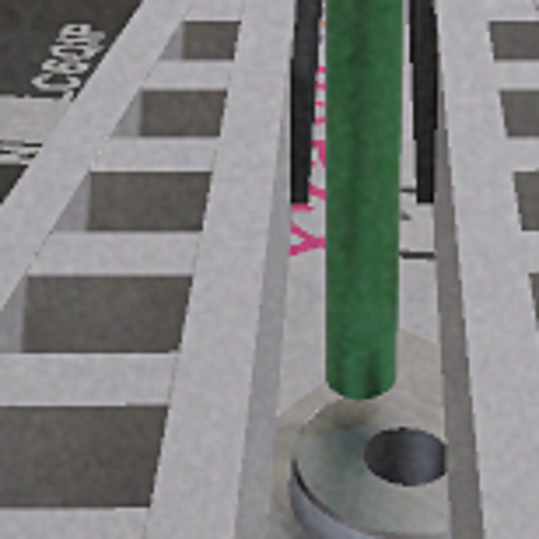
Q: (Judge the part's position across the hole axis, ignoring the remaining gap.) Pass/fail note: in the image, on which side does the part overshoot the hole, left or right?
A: Left

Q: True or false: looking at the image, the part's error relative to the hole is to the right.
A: False

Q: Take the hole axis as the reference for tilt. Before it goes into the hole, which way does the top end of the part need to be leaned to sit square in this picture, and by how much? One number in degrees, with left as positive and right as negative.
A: -3°

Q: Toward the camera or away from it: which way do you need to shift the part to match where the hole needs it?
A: Toward

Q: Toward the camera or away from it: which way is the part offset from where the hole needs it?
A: Away

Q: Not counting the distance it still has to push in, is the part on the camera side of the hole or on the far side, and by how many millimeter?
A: On the far side, 7.4 mm.

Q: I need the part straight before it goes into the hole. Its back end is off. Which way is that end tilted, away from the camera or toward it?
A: Toward the camera.
